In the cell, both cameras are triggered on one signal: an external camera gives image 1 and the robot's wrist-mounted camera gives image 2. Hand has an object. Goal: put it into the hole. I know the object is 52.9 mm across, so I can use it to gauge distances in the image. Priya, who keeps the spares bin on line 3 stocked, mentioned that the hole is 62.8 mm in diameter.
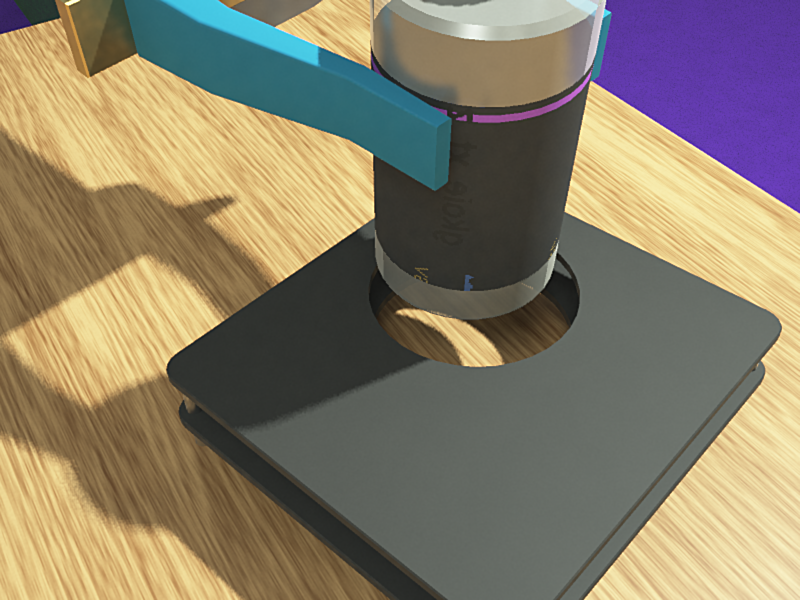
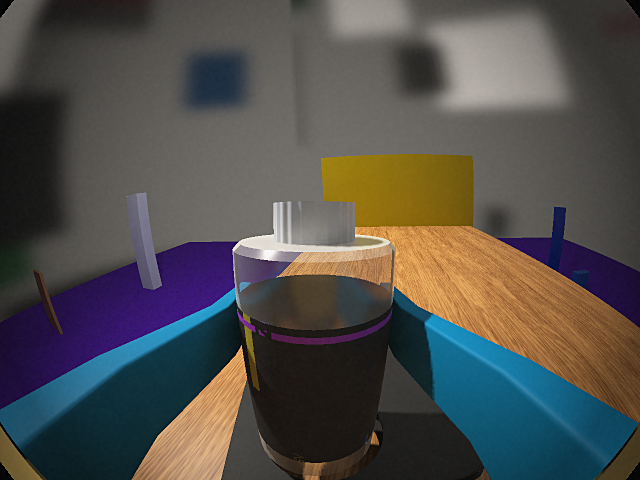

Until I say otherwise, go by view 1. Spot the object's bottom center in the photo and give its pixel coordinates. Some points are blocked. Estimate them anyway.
(464, 254)
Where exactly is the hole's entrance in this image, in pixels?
(473, 288)
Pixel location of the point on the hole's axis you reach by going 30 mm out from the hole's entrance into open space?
(477, 208)
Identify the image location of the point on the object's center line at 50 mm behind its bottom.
(475, 121)
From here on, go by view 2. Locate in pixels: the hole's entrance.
(322, 430)
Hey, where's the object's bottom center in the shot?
(316, 433)
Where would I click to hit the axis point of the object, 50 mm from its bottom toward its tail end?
(315, 355)
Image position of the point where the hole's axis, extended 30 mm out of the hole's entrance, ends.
(319, 396)
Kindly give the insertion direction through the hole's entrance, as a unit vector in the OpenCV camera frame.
[0.06, 0.97, 0.21]
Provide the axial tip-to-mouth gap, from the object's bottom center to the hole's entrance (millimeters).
7.6 mm
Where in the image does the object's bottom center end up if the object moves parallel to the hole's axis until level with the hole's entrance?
(317, 440)
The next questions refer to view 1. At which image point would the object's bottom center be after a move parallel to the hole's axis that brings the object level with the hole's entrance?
(463, 273)
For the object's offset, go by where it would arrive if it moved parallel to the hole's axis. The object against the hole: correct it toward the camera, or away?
toward the camera
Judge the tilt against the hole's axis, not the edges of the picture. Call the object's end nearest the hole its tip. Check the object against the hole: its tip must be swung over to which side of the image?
Right
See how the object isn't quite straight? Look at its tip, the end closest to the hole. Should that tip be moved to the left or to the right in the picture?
Right
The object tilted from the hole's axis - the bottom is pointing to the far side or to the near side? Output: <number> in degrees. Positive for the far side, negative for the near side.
6
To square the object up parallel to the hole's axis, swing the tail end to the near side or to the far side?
far side
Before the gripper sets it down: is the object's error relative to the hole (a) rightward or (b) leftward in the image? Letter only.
b
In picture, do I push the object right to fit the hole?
Yes
